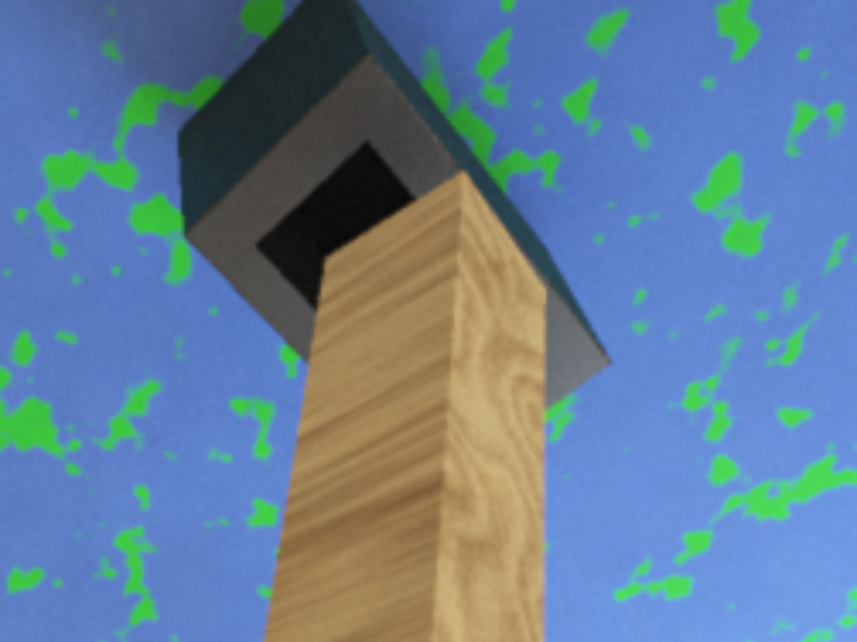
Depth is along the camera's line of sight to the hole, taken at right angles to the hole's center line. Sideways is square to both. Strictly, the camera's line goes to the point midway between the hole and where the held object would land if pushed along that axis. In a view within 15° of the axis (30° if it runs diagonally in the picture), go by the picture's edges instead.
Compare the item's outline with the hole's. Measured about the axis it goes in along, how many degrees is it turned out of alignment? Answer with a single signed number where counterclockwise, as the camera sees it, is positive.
-3.2 degrees
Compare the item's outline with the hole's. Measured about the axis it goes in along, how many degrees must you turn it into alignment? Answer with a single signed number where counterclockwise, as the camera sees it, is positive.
+3.2 degrees
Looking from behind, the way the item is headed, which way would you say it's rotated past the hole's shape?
Clockwise.
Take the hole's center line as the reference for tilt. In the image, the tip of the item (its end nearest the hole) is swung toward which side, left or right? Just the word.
right
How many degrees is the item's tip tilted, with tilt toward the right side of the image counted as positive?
14.5°
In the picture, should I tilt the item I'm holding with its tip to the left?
Yes
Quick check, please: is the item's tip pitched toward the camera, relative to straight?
Yes
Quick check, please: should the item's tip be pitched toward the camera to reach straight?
No
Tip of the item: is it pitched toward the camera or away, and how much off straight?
Toward, 5.8°
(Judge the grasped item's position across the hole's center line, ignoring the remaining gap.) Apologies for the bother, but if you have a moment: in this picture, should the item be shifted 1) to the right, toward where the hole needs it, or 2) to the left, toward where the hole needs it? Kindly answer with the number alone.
2
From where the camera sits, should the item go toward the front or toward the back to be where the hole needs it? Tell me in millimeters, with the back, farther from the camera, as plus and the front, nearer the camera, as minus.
+1 mm
